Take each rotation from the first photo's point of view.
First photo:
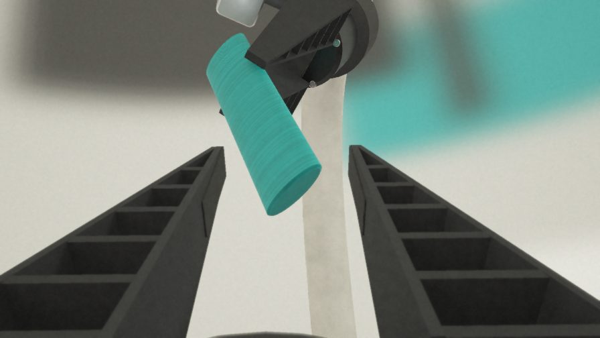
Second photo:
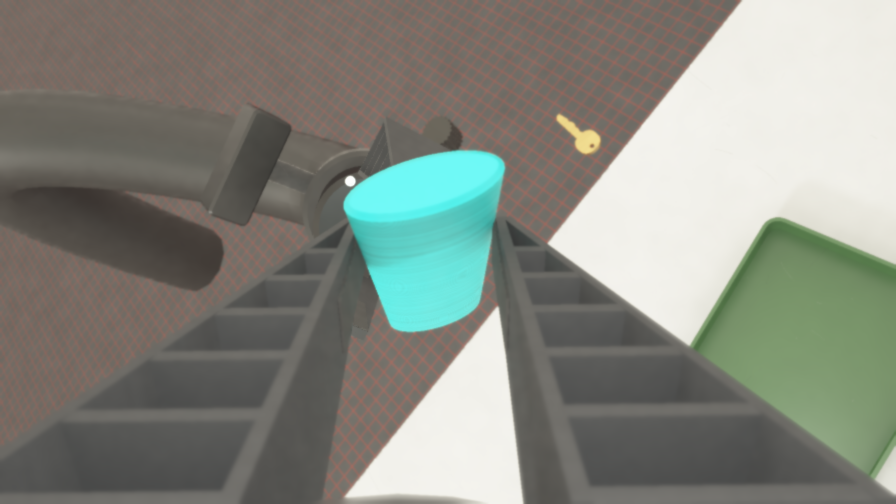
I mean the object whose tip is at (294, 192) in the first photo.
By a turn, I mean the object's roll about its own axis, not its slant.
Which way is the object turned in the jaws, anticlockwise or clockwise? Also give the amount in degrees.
16.3° clockwise
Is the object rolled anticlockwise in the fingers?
no
